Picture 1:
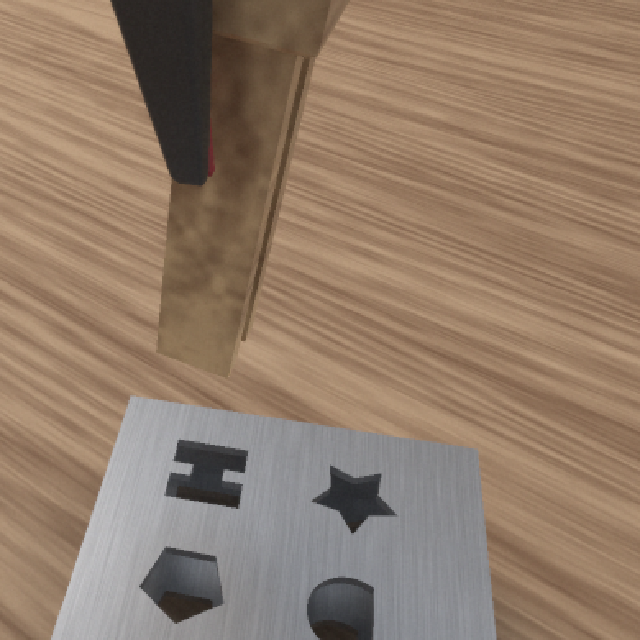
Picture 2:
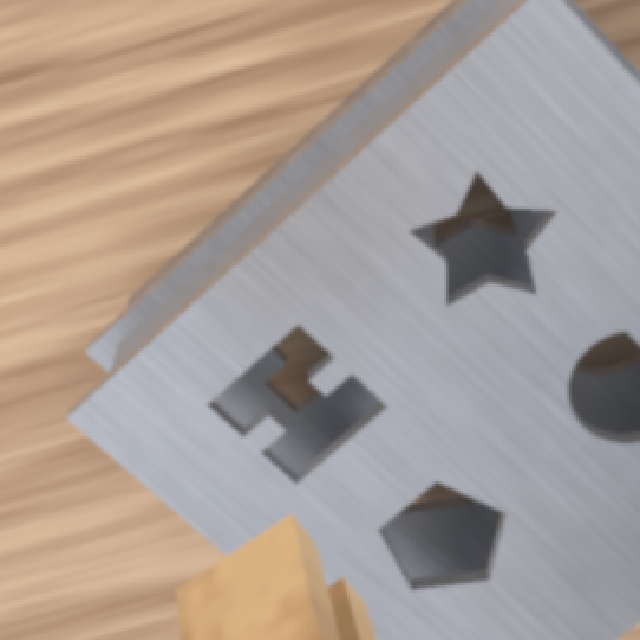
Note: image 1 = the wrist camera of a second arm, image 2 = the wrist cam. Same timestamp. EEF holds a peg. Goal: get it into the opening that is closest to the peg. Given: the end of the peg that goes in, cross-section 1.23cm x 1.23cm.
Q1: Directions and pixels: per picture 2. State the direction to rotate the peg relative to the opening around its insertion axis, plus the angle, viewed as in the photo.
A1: counterclockwise, 11°
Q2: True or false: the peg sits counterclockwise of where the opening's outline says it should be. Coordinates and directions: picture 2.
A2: False.
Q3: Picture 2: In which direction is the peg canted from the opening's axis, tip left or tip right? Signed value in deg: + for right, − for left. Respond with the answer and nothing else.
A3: -8
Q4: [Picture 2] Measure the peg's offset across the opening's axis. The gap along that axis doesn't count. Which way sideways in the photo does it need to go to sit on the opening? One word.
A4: right
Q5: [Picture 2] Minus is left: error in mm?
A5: -2 mm
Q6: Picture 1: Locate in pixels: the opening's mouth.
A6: (207, 472)
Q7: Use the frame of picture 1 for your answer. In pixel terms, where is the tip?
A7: (205, 339)
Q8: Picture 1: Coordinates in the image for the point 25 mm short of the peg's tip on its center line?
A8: (224, 222)
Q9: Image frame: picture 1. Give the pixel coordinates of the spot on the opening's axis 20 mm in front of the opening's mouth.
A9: (211, 402)
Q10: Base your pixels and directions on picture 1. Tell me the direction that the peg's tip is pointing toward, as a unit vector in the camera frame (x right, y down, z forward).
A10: [-0.04, 0.62, 0.78]
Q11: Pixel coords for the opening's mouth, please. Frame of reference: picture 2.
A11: (297, 405)
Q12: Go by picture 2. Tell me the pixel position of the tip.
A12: (272, 597)
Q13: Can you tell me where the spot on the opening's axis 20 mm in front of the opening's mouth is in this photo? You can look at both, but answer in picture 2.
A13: (297, 509)
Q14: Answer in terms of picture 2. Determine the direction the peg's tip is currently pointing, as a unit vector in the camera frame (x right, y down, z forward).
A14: [-0.14, -0.34, 0.93]
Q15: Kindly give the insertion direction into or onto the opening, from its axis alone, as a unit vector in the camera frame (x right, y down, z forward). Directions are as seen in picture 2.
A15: [-0.01, -0.34, 0.94]
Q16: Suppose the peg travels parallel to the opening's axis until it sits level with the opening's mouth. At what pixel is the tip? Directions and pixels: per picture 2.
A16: (277, 407)
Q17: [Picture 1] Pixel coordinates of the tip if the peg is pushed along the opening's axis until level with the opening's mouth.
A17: (199, 465)
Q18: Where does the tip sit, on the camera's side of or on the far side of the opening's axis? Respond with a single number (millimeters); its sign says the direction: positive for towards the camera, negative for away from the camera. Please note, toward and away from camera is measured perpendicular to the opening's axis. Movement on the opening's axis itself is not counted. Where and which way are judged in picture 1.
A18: -2
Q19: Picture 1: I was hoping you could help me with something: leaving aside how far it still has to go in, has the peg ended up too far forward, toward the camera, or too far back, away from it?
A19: back
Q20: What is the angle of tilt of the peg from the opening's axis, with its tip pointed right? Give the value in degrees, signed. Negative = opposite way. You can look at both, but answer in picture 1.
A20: -5
